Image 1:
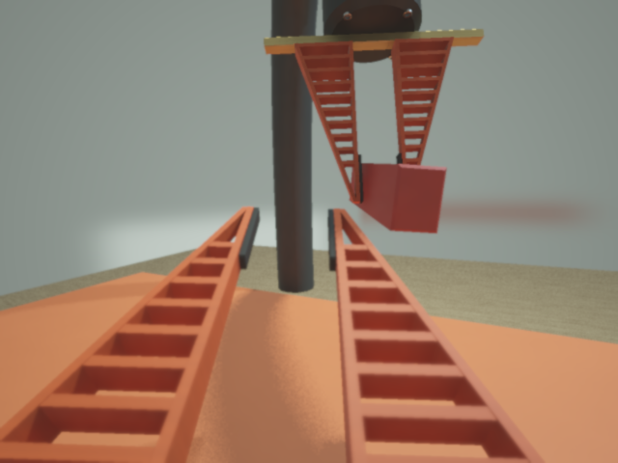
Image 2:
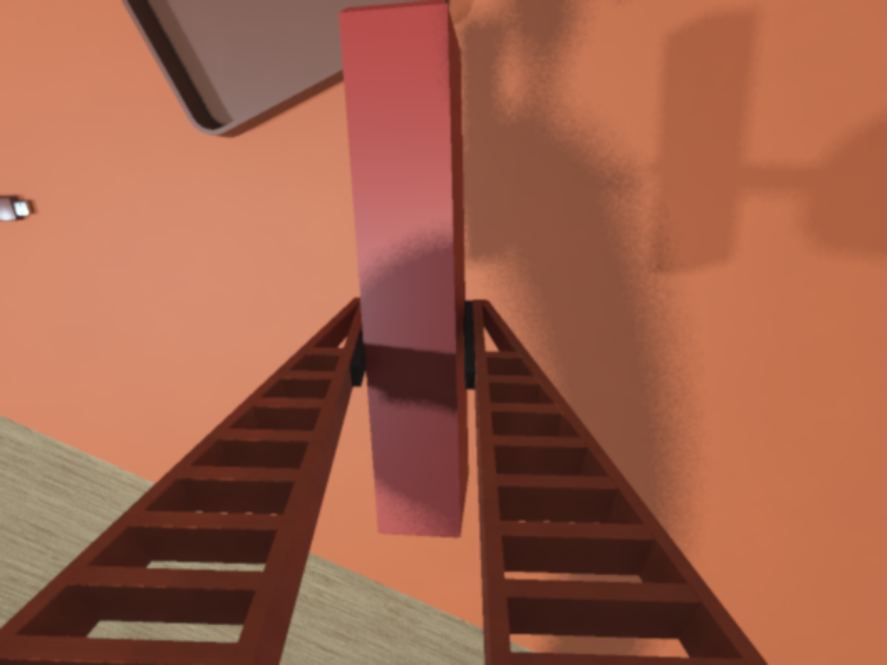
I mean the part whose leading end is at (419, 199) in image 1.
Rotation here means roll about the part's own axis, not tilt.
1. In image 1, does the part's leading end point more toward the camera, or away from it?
Toward
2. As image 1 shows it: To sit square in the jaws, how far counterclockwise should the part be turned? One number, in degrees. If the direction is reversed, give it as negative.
6
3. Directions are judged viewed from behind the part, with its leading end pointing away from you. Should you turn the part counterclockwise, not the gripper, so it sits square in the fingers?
No
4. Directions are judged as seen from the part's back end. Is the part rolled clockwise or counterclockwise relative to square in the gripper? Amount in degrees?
6 deg counterclockwise
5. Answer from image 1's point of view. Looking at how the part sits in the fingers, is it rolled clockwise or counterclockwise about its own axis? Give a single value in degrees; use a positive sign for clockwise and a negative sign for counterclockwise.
6
